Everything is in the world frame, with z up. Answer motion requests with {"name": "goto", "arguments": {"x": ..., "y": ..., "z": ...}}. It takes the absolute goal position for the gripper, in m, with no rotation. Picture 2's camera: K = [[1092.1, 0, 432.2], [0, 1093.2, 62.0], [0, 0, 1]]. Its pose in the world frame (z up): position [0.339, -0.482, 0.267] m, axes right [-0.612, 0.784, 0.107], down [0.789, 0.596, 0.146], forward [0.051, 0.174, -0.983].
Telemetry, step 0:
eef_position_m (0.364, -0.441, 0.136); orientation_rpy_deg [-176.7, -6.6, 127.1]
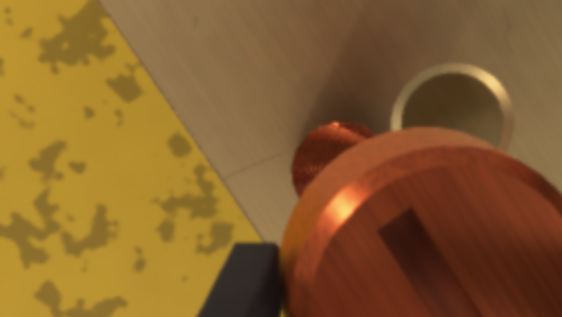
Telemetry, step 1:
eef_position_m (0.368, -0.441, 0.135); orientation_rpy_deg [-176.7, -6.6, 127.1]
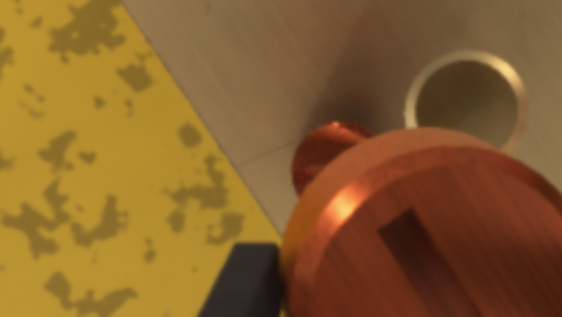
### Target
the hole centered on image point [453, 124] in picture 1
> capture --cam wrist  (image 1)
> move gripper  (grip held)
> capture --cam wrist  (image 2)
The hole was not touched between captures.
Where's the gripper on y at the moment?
-0.441 m
